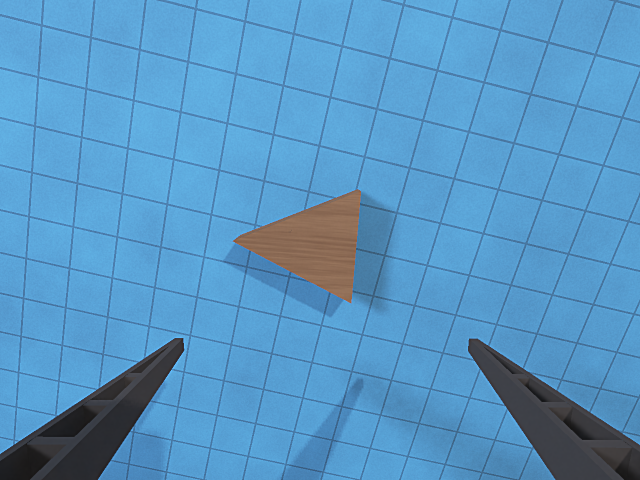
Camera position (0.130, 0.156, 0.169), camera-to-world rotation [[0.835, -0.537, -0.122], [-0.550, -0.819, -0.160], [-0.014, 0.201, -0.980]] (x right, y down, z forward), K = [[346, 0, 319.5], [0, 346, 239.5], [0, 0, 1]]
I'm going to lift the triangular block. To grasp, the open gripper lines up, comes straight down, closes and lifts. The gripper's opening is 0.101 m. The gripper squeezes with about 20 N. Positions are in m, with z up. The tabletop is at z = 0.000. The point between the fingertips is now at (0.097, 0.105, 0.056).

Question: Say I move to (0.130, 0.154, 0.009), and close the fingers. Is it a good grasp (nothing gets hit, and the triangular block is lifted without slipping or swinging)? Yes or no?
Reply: No

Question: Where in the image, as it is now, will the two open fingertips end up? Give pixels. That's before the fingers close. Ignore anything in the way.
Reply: (216, 174) and (438, 173)
